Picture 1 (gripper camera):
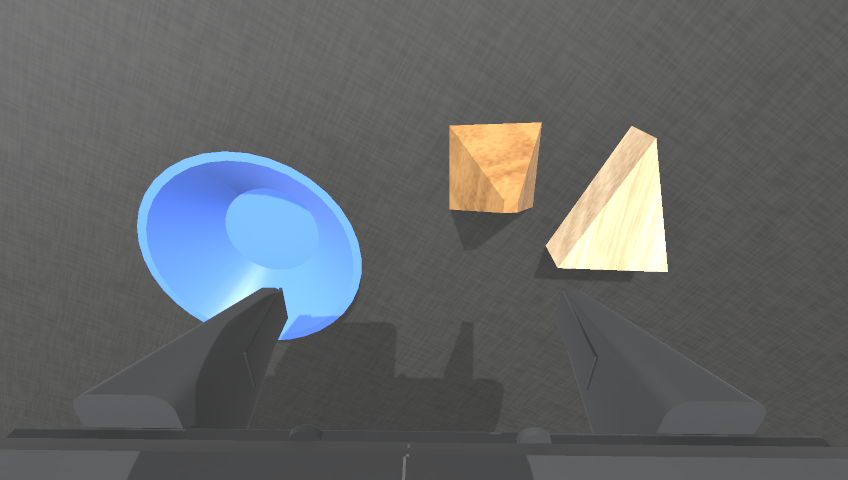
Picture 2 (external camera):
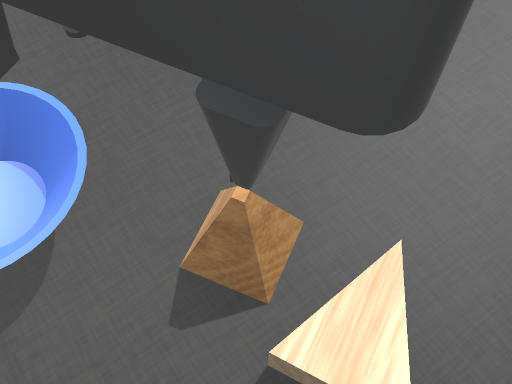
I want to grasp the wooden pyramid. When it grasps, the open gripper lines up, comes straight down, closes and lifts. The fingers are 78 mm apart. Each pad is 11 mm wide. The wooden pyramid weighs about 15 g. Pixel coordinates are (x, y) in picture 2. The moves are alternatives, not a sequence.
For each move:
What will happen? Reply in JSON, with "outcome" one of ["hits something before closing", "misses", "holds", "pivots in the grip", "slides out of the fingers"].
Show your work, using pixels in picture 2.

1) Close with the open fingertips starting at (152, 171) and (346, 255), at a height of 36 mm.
Way in: clear.
The fingers overlap it by 7 mm from their tips.
Width at the pads: 10 mm
Once gripped, the pads press on it about 25° from head-on.
Weight: about 15 g
Center of mass: (242, 231), 1 mm horizontally from the middle of where it's gripped
The pads can hold that.
Answer: {"outcome": "holds"}

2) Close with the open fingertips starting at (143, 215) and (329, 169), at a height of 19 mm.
Way in: clear.
The fingers overlap it by 13 mm from their tips.
They meet a corner or a slope.
That's too steep for friction to hold.
Answer: {"outcome": "slides out of the fingers"}

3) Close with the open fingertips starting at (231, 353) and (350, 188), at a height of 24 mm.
Way in: clear.
Between the pads: nothing. They close 10 mm to the side of it.
Answer: {"outcome": "misses"}

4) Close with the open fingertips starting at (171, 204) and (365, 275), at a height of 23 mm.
Way in: clear.
The fingers overlap it by 19 mm from their tips.
Width at the pads: 19 mm
Once gripped, the pads press on it about 20° from head-on.
Weight: about 15 g
Center of mass: (242, 231), 5 mm horizontally from the middle of where it's gripped
The pads can hold that.
Answer: {"outcome": "holds"}

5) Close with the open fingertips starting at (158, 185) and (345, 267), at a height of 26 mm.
Way in: clear.
The fingers overlap it by 16 mm from their tips.
Width at the pads: 18 mm
Once gripped, the pads press on it about 20° from head-on.
Weight: about 15 g
Center of mass: (242, 231), 3 mm horizontally from the middle of where it's gripped
The pads can hold that.
Answer: {"outcome": "holds"}

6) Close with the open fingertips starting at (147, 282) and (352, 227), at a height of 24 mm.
Way in: clear.
The fingers overlap it by 6 mm from their tips.
They meet a corner or a slope.
That's too steep for friction to hold.
Answer: {"outcome": "slides out of the fingers"}
